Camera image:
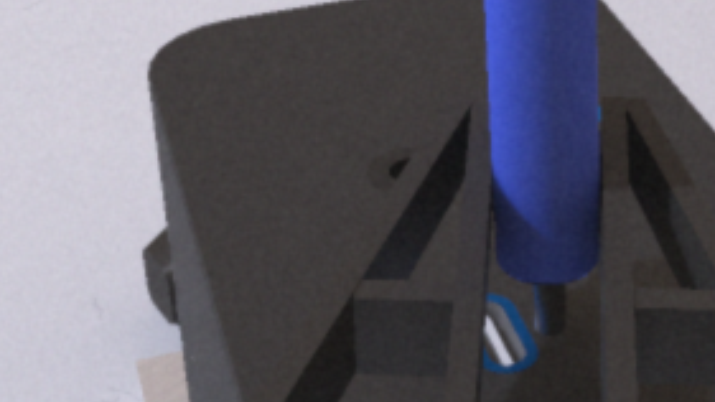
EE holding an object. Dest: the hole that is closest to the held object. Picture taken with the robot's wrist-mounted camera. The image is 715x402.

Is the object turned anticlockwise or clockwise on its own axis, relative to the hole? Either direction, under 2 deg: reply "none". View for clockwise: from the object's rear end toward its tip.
Clockwise
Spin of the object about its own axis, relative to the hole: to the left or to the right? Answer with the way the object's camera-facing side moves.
Left
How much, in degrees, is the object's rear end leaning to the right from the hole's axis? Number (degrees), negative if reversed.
0
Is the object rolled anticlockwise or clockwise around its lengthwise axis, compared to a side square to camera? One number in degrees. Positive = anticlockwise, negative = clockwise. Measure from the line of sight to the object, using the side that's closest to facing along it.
-2
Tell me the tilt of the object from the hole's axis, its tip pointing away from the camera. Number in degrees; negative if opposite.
0
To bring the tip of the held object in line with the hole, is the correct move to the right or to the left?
Left
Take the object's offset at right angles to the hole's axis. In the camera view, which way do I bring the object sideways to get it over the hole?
To the left
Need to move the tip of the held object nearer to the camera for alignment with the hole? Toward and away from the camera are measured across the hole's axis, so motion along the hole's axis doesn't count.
Yes
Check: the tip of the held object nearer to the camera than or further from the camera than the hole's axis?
Further
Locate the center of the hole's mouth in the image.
(496, 332)
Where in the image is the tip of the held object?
(550, 306)
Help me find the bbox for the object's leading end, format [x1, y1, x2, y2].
[534, 277, 566, 337]
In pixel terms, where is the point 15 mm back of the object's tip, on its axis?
(546, 148)
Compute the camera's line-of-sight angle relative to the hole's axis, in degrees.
54
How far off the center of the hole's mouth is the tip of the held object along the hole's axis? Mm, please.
1 mm
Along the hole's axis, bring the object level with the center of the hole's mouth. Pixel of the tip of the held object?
(551, 320)
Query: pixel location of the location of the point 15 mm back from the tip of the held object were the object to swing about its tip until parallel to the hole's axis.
(546, 147)
